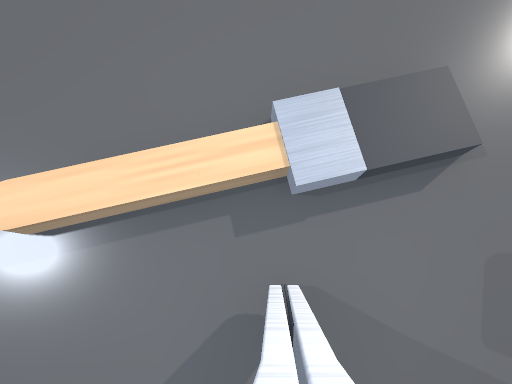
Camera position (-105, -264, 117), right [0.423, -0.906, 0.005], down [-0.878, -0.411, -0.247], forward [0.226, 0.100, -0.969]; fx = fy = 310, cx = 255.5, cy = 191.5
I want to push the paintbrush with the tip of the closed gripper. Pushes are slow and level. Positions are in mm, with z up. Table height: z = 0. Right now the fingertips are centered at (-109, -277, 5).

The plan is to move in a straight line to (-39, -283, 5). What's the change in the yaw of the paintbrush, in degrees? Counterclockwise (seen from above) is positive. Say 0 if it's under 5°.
12

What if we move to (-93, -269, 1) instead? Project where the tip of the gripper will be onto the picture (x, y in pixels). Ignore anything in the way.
(281, 248)
